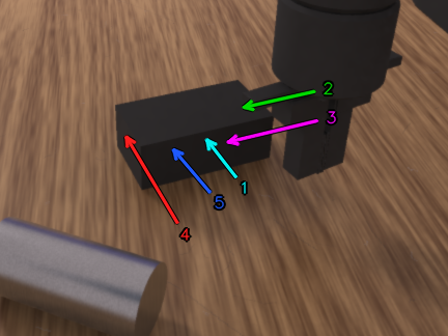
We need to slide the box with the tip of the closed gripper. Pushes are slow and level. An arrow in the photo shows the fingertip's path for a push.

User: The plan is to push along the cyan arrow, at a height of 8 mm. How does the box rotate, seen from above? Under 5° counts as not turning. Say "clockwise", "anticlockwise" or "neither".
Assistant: anticlockwise
